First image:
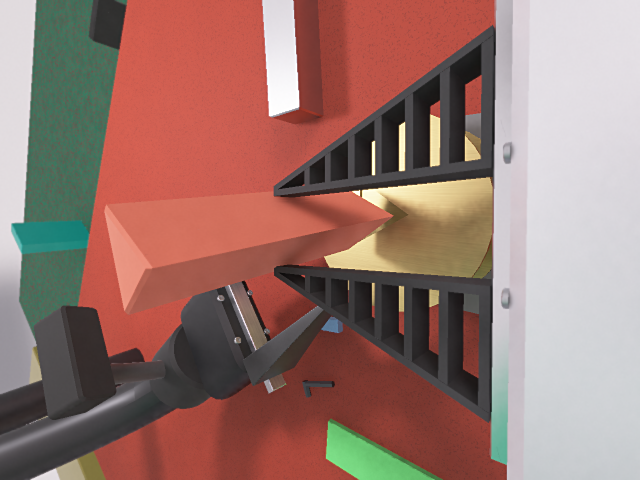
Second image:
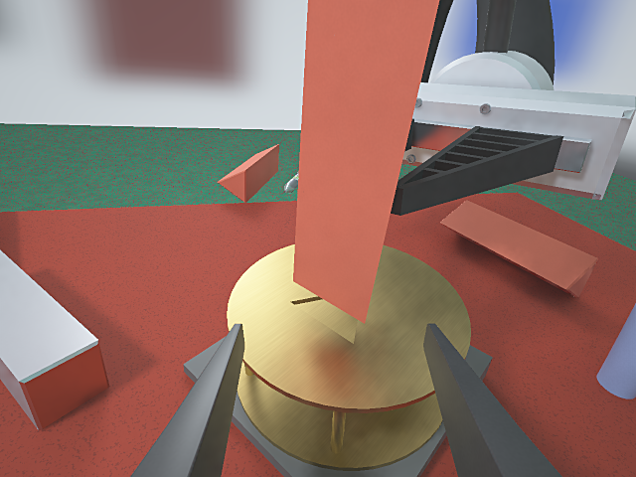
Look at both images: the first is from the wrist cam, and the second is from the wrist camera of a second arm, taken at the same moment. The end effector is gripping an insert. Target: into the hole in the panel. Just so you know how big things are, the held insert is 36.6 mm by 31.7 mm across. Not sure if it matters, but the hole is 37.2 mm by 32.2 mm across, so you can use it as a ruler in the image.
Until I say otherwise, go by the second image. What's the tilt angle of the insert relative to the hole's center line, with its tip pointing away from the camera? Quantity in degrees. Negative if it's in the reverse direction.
4

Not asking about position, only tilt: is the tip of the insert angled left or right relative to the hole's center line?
left

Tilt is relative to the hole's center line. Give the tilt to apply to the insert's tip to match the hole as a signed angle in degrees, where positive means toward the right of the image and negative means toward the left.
+3°

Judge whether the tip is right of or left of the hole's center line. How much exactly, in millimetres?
1.7 mm right

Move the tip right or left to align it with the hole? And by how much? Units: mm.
1.7 mm left

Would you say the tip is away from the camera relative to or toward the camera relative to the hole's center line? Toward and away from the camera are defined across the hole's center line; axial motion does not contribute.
toward

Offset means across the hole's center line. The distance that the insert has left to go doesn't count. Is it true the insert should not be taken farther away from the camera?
No

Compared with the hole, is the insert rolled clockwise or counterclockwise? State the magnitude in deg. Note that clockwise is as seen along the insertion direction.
6° counterclockwise

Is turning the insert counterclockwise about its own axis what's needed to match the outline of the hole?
no
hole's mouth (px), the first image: x=374, y=212
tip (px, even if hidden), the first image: x=361, y=217
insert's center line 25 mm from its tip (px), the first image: x=331, y=223
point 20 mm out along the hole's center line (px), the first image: x=354, y=213
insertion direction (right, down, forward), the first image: [0.67, -0.09, 0.74]
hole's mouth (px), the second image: x=335, y=309
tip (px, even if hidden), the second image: x=340, y=289
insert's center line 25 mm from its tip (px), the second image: x=348, y=244
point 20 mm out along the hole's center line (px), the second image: x=337, y=274
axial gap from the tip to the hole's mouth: 12.9 mm
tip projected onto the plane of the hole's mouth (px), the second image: x=339, y=311
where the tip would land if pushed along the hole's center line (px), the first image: x=374, y=216

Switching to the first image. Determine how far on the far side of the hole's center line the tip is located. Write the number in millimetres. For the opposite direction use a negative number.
0.3
